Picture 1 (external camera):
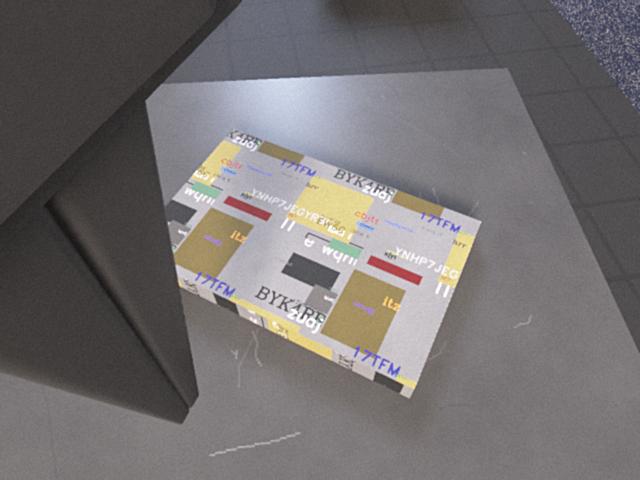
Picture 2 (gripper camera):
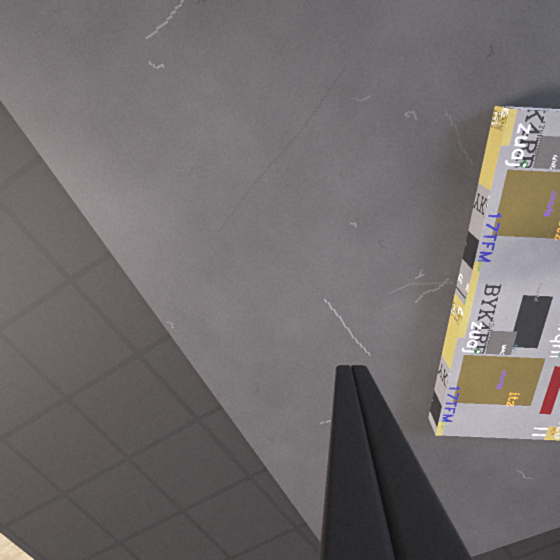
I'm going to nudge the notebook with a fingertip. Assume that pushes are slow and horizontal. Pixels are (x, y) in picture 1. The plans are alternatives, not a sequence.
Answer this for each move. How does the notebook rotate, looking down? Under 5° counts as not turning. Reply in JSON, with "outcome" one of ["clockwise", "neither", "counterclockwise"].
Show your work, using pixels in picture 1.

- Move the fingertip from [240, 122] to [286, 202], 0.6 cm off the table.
Center of mass: [307, 242]
Looking along the push, its line passes 0.1 cm left of the center of mass.
The fingertip meets that side 53° from head-on, so it slides along it, and the force ends up right of the center of mass.
That turns it counterclockwise.
Answer: {"outcome": "counterclockwise"}

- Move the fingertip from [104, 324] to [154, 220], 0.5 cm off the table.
Center of mass: [307, 242]
Looking along the push, its line passes 8.0 cm left of the center of mass.
Pushing on the left turns it clockwise.
Answer: {"outcome": "clockwise"}

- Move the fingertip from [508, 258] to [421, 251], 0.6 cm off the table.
Center of mass: [307, 242]
Looking along the push, its line passes 0.1 cm right of the center of mass.
That leaves almost no lever to turn it.
Answer: {"outcome": "neither"}

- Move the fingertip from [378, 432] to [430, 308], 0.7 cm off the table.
Center of mass: [307, 242]
Looking along the push, its line passes 6.6 cm right of the center of mass.
Pushing on the right turns it counterclockwise.
Answer: {"outcome": "counterclockwise"}

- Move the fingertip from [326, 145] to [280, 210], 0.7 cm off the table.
Center of mass: [307, 242]
Looking along the push, its line passes 2.1 cm right of the center of mass.
Pushing on the right turns it counterclockwise.
Answer: {"outcome": "counterclockwise"}

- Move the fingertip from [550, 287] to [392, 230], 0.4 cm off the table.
Center of mass: [307, 242]
Looking along the push, its line passes 2.6 cm right of the center of mass.
Pushing on the right turns it counterclockwise.
Answer: {"outcome": "counterclockwise"}
